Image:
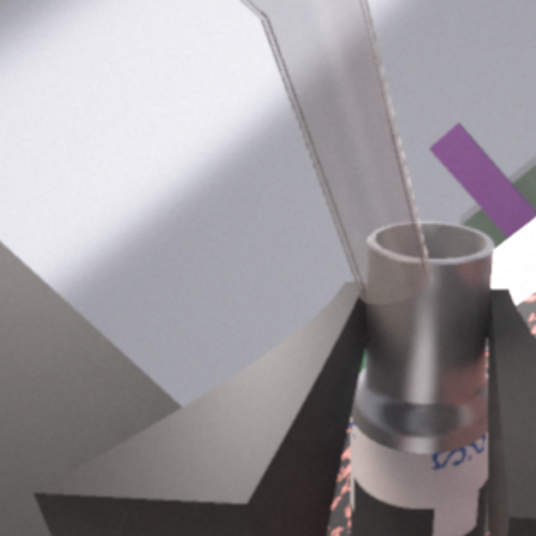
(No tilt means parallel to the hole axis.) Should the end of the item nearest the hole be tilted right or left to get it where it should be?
left
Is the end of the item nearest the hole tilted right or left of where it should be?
right
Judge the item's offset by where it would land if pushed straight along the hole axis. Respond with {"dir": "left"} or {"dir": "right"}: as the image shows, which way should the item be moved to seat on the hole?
{"dir": "right"}
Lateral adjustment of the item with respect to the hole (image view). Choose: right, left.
Right
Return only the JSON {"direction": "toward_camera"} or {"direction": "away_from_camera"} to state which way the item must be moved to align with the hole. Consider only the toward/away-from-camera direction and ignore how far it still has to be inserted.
{"direction": "away_from_camera"}
